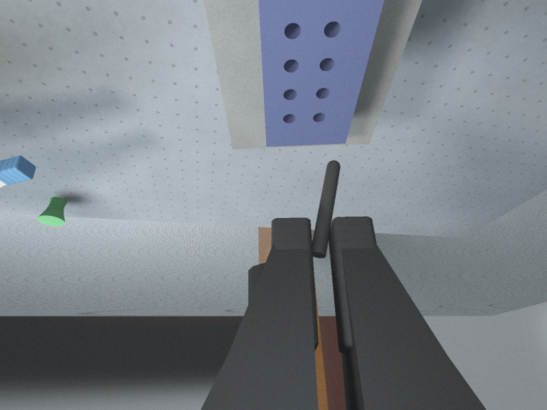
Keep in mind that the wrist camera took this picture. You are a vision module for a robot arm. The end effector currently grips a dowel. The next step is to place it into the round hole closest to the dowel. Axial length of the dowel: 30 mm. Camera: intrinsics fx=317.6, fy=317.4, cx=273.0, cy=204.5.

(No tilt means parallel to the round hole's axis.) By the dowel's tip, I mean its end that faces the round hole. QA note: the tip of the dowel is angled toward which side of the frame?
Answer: Right
